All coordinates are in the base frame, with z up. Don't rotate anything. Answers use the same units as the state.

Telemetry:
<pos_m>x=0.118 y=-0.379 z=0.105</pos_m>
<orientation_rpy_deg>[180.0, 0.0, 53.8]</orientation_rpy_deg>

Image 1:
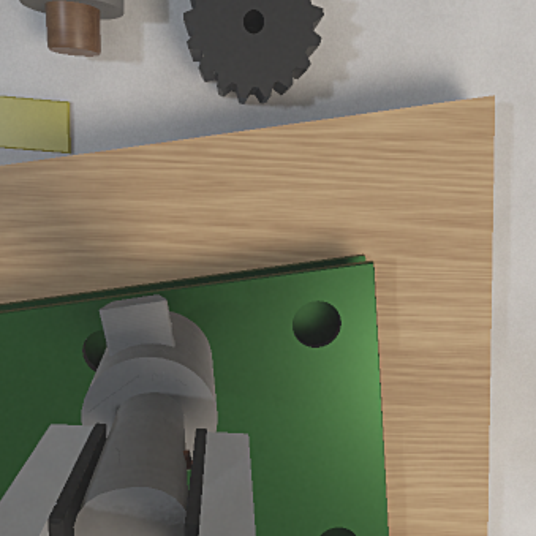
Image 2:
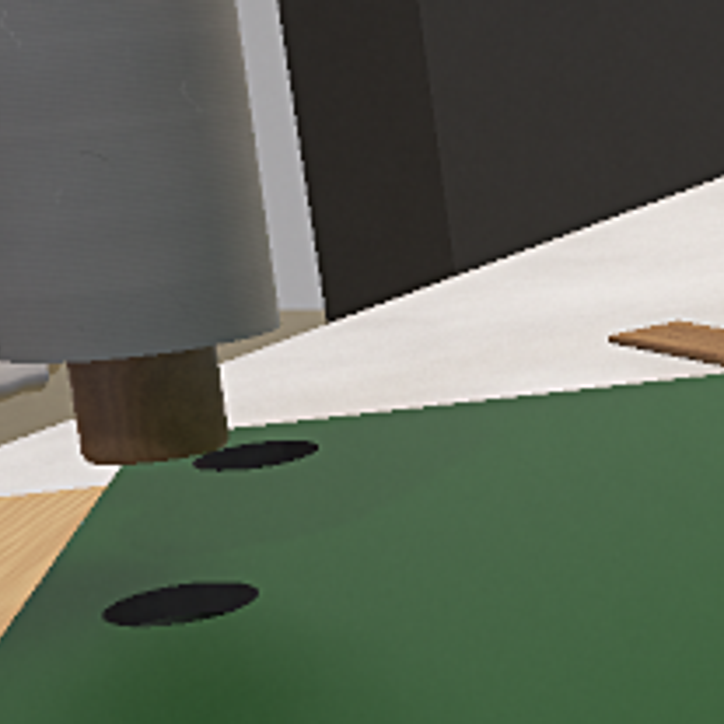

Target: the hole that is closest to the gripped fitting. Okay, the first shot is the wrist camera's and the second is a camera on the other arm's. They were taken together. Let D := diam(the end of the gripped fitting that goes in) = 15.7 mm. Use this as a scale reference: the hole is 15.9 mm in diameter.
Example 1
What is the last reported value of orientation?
[180.0, 0.0, 53.8]
